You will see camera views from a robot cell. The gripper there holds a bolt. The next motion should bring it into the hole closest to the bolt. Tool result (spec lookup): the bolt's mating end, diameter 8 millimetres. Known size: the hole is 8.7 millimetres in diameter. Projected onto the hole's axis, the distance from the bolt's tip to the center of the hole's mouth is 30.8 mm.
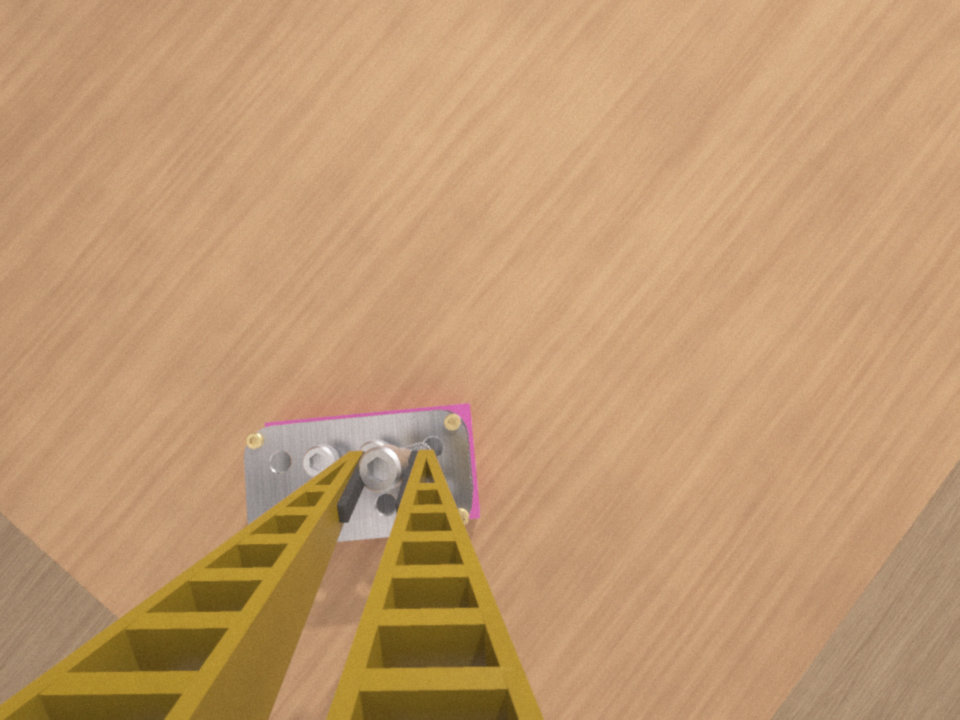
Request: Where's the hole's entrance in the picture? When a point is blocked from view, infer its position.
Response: [432, 447]
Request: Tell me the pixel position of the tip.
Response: [421, 453]
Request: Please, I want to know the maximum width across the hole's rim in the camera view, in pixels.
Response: 21 px
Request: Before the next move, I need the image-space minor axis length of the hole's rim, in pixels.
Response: 20 px
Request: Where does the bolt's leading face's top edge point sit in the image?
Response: [421, 442]
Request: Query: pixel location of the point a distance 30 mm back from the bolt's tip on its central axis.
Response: [385, 467]
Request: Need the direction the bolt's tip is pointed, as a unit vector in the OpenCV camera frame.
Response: [0.21, 0.06, 0.98]
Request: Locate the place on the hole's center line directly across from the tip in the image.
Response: [422, 457]
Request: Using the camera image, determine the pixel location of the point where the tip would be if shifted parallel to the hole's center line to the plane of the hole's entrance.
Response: [431, 444]
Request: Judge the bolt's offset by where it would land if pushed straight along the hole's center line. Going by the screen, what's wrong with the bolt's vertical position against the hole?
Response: It's high
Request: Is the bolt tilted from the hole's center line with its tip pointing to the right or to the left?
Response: Right
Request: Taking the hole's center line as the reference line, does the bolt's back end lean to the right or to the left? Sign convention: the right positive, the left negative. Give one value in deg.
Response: -11
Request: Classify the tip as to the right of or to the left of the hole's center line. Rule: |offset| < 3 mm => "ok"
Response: ok
